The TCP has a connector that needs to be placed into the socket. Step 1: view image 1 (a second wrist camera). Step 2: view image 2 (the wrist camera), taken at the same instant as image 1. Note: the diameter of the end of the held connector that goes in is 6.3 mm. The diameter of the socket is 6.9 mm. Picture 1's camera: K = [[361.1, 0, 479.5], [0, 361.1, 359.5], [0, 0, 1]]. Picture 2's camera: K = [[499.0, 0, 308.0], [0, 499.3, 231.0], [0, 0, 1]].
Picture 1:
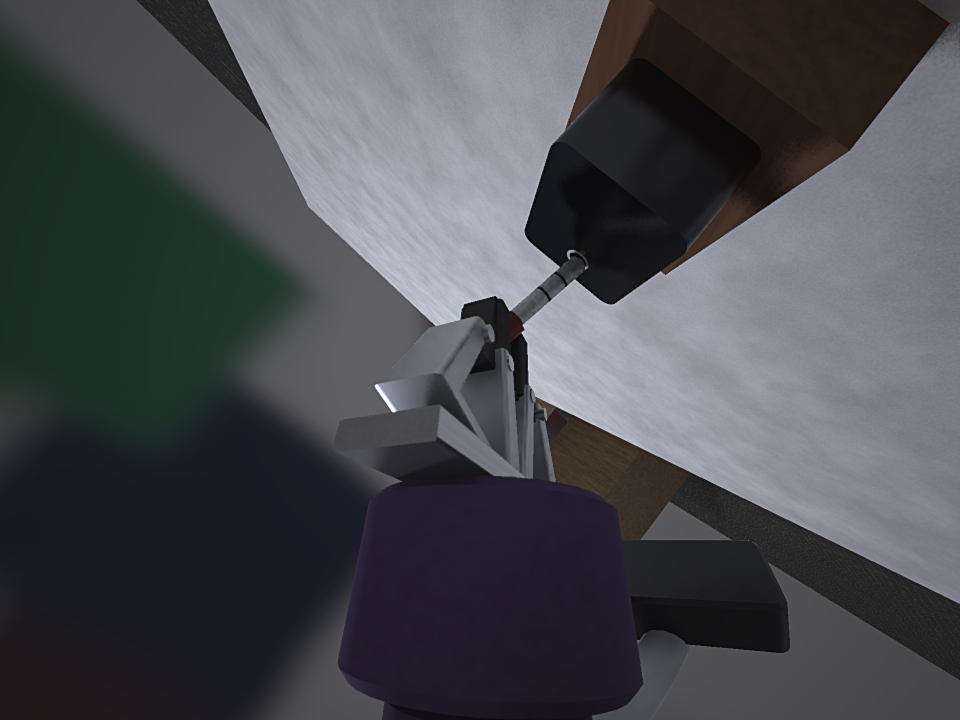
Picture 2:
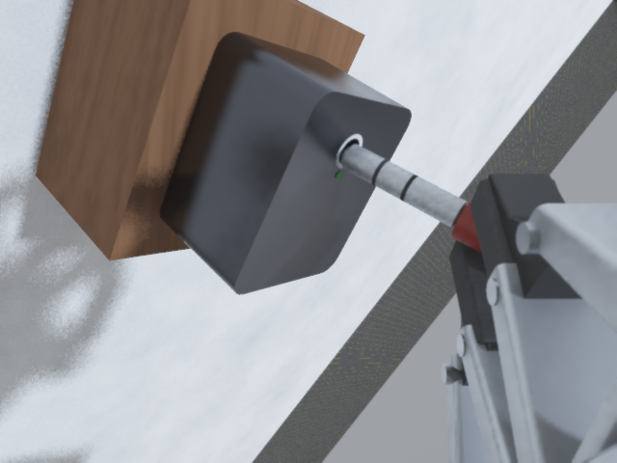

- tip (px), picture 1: (580,262)
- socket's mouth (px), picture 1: (577,259)
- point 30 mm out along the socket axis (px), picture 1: (521,323)
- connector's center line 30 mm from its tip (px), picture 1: (514,319)
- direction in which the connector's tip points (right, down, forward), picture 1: [0.75, -0.66, 0.04]
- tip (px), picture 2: (346,154)
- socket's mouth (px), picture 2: (349,151)
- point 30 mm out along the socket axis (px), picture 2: (454,222)
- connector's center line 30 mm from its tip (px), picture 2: (463,216)
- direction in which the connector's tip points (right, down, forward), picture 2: [-0.79, -0.49, 0.37]
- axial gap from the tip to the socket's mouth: 0.5 mm
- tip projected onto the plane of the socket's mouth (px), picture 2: (345,153)
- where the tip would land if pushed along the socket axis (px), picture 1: (580,261)
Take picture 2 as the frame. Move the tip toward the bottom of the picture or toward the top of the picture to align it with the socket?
up
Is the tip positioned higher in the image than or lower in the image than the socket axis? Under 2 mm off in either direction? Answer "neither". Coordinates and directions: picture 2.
neither
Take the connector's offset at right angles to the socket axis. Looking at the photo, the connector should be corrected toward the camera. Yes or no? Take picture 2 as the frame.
No
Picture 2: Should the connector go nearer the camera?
No
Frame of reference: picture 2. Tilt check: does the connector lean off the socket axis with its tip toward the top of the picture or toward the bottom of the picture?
down
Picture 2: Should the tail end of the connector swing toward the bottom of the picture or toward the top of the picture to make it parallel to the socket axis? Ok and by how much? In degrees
down, 6°
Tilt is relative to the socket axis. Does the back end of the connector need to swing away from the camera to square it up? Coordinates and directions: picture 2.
No
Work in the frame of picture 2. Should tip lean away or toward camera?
away
